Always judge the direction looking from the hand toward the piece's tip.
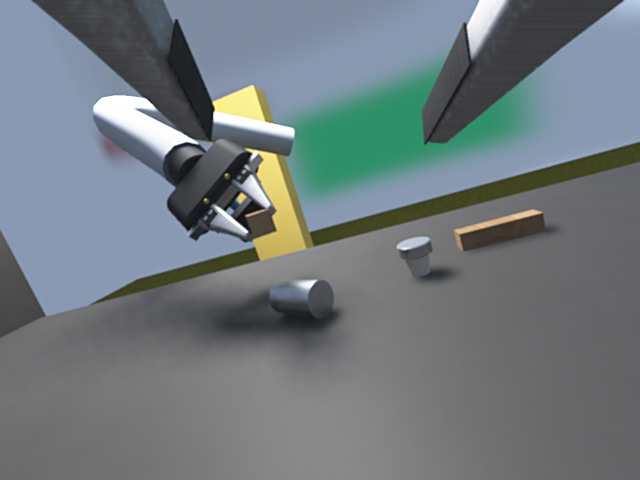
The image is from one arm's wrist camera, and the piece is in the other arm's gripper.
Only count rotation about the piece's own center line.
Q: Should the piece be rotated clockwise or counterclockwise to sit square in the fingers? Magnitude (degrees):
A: 32° clockwise

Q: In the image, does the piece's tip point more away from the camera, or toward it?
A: toward

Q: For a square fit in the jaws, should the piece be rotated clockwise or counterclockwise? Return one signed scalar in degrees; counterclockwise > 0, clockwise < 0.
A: -32
